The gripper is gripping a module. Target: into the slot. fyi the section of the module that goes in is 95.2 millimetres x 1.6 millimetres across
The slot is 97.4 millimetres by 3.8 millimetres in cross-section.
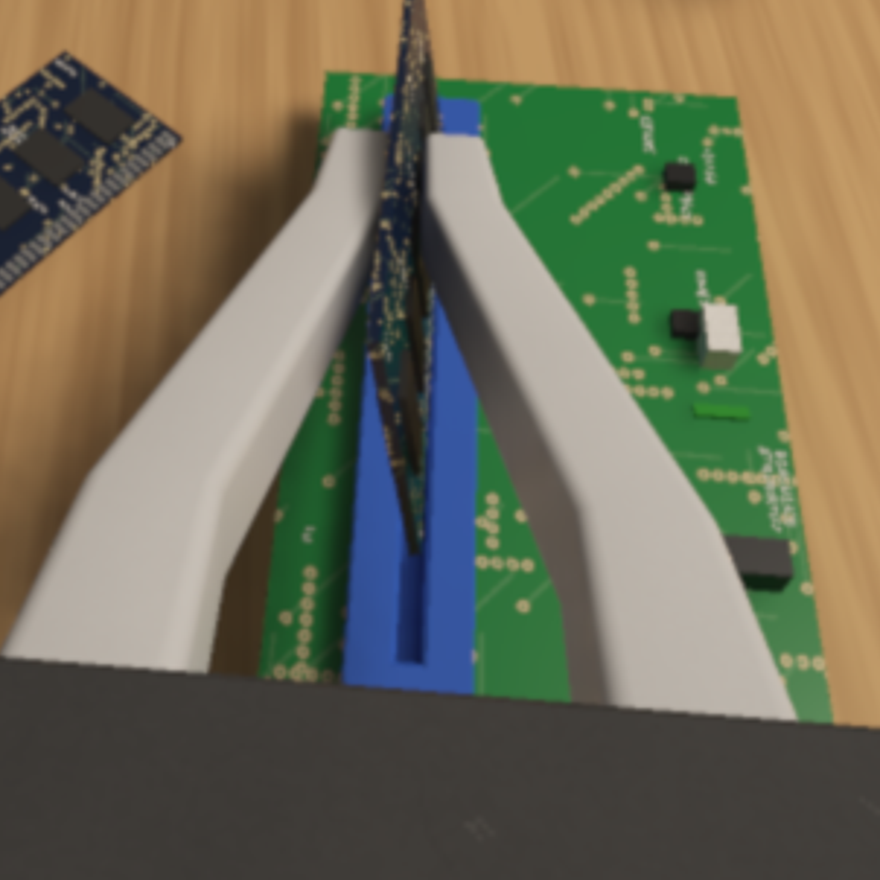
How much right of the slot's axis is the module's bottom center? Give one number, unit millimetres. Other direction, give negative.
0.2
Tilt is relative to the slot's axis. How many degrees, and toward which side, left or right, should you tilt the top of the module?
12 degrees, right
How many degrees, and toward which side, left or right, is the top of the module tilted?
12 degrees, left
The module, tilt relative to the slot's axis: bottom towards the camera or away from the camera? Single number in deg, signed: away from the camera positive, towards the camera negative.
-17
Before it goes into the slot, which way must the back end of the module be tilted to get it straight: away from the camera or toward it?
The back end must be tilted 17° toward the camera.
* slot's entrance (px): [421, 355]
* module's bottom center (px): [428, 298]
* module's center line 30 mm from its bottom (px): [403, 142]
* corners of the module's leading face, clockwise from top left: [433, 132], [442, 131], [422, 540], [409, 540]
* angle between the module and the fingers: 83°
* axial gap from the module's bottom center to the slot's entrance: 19.0 mm
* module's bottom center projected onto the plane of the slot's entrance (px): [422, 356]
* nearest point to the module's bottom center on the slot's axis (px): [427, 296]
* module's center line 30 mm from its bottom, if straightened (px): [441, 187]
